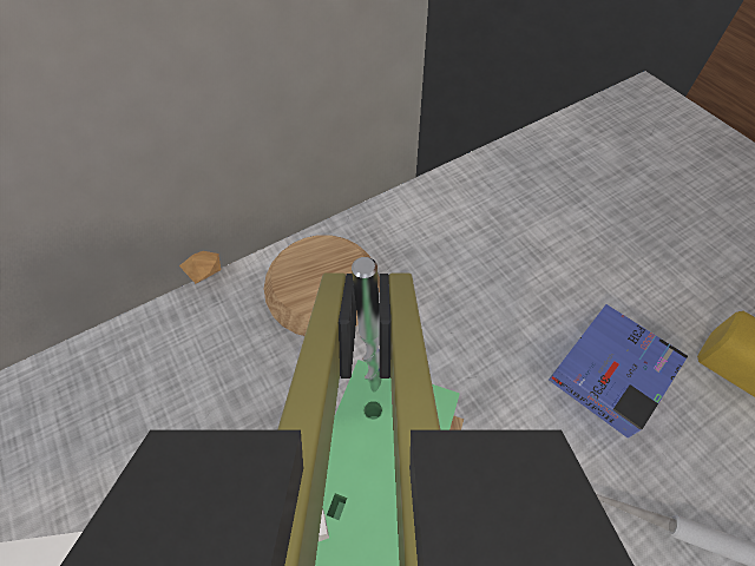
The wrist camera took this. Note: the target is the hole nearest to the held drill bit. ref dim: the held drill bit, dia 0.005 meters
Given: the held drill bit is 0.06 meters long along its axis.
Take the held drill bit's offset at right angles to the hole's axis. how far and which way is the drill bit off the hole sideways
1 mm right
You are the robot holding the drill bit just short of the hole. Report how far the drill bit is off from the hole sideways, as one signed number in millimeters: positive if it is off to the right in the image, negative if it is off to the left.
+1 mm
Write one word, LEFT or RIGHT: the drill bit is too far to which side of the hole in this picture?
RIGHT
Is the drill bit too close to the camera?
No.
